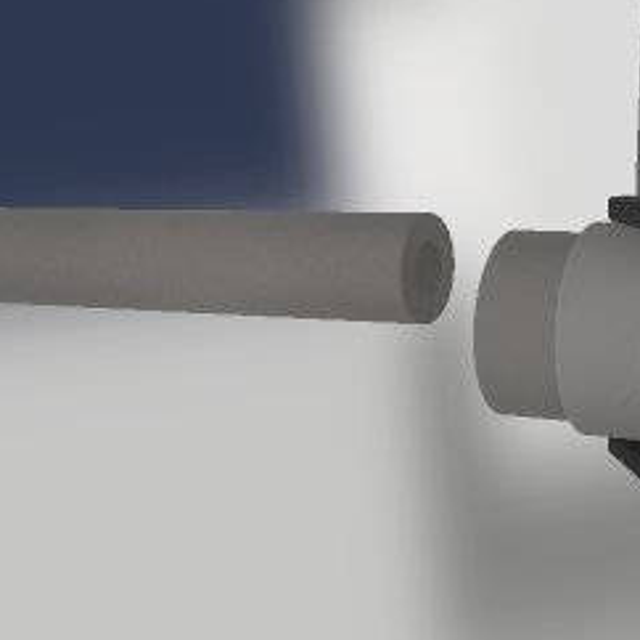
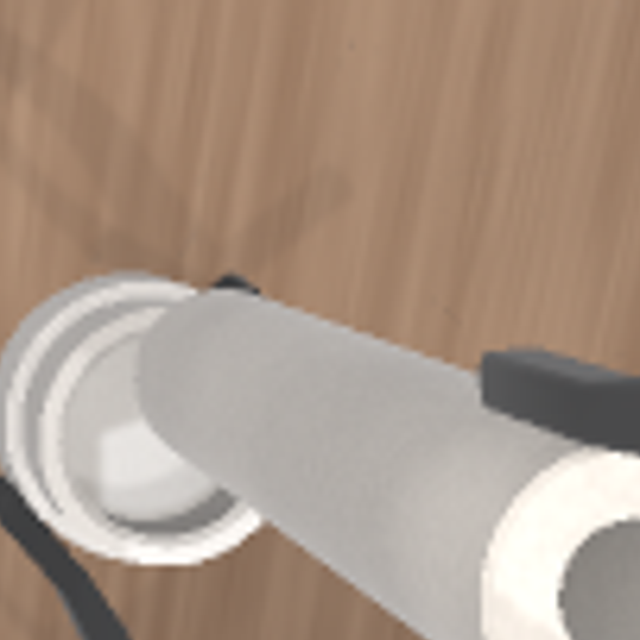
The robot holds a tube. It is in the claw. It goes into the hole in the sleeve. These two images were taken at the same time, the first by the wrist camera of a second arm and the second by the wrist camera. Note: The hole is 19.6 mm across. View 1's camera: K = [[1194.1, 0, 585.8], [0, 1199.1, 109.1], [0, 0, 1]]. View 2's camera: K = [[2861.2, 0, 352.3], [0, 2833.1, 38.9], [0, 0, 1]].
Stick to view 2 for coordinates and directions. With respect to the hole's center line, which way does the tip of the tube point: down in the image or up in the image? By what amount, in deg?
down, 1°

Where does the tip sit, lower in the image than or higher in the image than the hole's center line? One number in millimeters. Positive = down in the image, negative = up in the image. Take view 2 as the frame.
-7

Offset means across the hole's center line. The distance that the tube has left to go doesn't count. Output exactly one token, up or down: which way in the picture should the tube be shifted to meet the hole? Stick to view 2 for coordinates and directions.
down

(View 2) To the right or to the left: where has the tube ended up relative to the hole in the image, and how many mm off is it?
To the right, 2 mm

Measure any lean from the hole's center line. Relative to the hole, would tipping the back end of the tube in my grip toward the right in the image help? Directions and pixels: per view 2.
Yes

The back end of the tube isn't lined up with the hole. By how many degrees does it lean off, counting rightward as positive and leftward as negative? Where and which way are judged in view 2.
-2°
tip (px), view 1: (428, 268)
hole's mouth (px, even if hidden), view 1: (511, 321)
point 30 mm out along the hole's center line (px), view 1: (322, 308)
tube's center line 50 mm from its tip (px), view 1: (153, 259)
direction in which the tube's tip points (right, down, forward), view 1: [0.93, -0.02, -0.37]
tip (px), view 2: (222, 376)
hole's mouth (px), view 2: (170, 436)
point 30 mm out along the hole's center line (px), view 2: (240, 480)
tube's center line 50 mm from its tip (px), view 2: (347, 443)
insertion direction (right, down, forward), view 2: [-0.26, 0.01, 0.97]
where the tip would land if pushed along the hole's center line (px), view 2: (187, 359)
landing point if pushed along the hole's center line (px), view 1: (524, 273)

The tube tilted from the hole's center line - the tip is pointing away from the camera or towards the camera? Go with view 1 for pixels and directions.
towards

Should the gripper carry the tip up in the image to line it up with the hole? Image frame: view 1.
no
